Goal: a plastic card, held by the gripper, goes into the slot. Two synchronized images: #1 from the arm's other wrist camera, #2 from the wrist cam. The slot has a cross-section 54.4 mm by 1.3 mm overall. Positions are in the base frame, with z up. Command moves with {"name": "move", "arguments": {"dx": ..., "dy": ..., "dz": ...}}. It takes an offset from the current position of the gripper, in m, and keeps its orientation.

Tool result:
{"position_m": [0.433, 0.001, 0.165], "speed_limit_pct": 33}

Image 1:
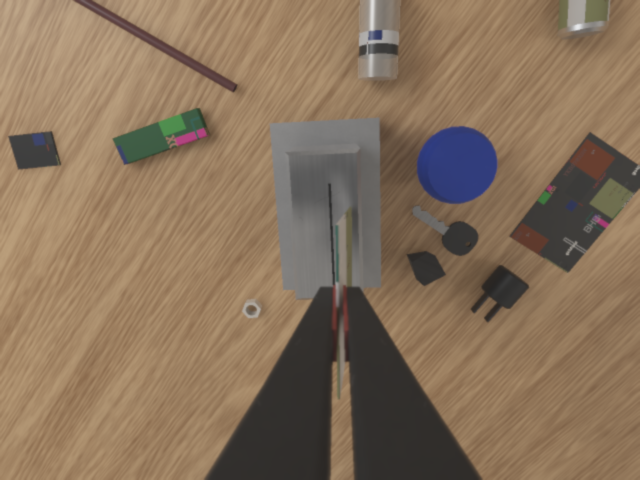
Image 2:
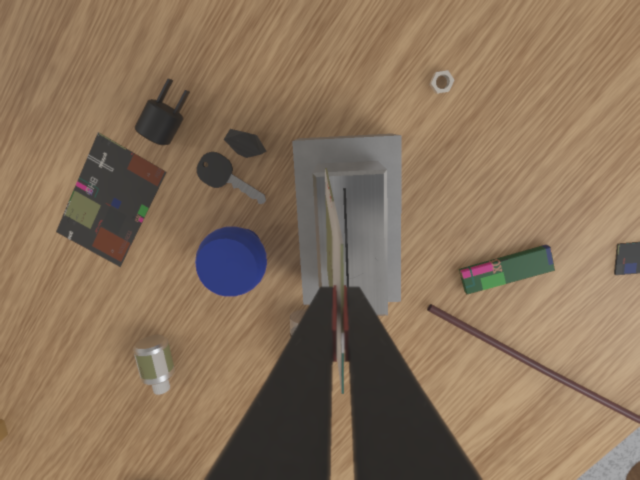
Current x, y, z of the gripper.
[0.433, 0.001, 0.165]
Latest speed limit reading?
33%
